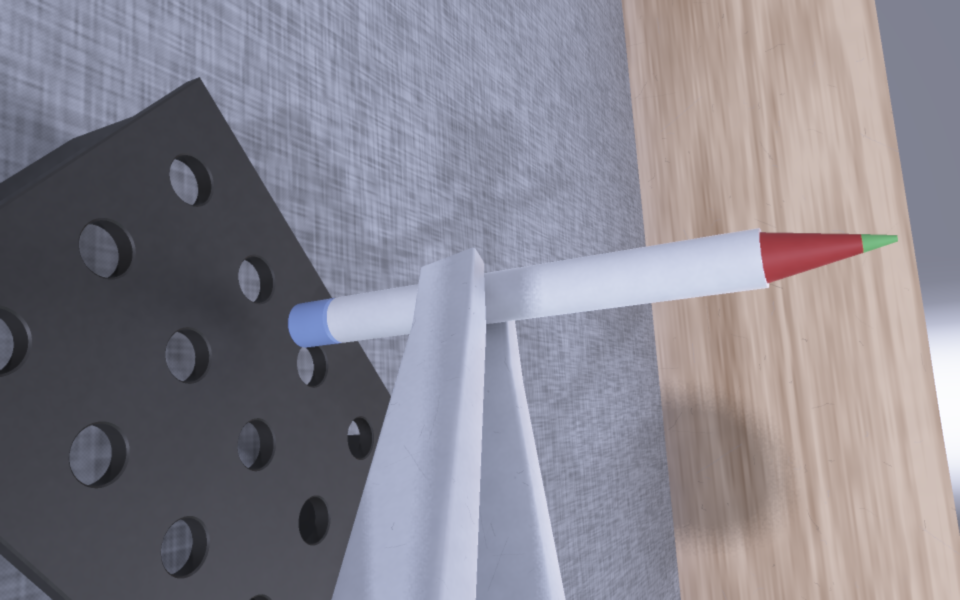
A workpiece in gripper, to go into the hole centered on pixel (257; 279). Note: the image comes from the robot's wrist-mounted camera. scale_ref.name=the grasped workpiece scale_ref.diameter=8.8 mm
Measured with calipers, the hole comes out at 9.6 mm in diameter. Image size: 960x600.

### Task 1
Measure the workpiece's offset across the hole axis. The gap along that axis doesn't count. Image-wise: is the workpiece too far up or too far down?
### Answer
Too far down
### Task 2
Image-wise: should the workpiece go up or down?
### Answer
Up
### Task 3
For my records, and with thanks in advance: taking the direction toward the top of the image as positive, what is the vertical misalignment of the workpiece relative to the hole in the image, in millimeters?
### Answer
-10.7 mm
